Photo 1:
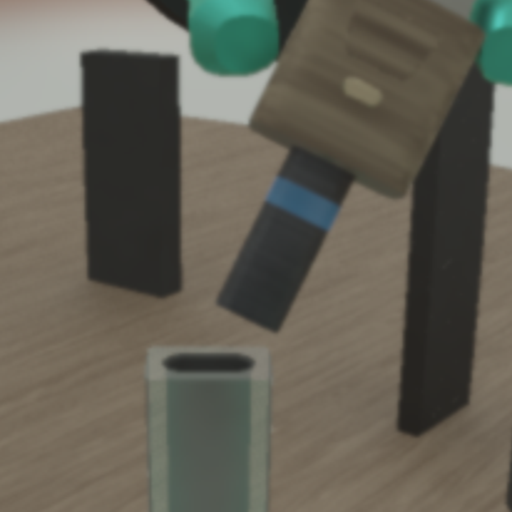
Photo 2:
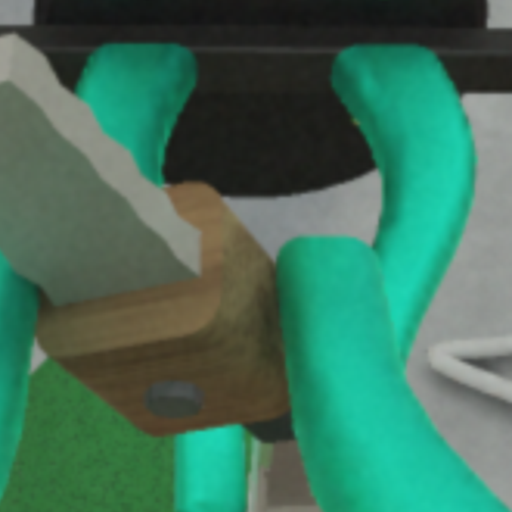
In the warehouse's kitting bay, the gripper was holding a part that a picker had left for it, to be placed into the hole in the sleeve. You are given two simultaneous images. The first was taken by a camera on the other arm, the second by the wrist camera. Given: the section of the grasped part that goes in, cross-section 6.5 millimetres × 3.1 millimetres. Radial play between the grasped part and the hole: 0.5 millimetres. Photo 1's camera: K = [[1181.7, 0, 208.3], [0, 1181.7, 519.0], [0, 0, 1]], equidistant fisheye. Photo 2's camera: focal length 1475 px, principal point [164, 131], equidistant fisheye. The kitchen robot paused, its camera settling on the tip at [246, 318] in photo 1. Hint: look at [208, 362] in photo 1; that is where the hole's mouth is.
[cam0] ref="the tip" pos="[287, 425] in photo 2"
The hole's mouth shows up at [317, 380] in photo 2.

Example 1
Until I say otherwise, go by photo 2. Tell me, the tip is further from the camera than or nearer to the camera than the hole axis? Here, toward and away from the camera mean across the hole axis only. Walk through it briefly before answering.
Photo 2: tip at [287, 425], hole at [317, 380]
Photo 1: tip at [246, 318], hole at [208, 362]
Let g be the gap along the axis, d the offset away from photo 2's camera, and s the offset to the right in photo 2
s ≈ -2.3 mm
In photo 2 it looks -4.4 mm out along the axis: 0.65 g + 0.76 d + 0.01 s = -4.4
In photo 1 it looks 4.0 mm out along the axis: 0.92 g - 0.38 d + 0.06 s = 4.0
Solving: g = 1.6 mm, d = -7.1 mm
So: nearer

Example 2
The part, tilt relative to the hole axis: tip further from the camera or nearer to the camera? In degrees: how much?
further, 19°

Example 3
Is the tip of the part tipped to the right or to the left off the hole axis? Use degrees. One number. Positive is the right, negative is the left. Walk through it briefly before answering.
Tip at [287, 425]
30 mm back along its center line: [142, 285]
If it were straight, that would be at [311, 181]
The difference has a component of 153.8 px to the left
At about 13.03 px/mm, that's 153.8 / 13.03 = 11.8 mm
Its rear end leans asin(11.8 / 30) = 23° that way, so its tip points to the right
So: 23

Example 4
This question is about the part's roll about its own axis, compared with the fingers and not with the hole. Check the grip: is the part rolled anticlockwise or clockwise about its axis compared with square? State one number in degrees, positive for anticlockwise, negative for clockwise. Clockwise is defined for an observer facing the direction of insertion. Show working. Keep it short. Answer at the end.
Across its tip, its midline runs from [254, 431] to [320, 420]
Square in the fingers, that would run from [254, 432] to [320, 419]
So it's rolled about 1° clockwise
So: -1
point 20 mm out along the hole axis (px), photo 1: [208, 135]
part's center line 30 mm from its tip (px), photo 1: [390, 29]
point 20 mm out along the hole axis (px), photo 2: [335, 229]
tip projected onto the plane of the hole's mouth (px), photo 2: [286, 436]
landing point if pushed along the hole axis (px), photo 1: [245, 334]
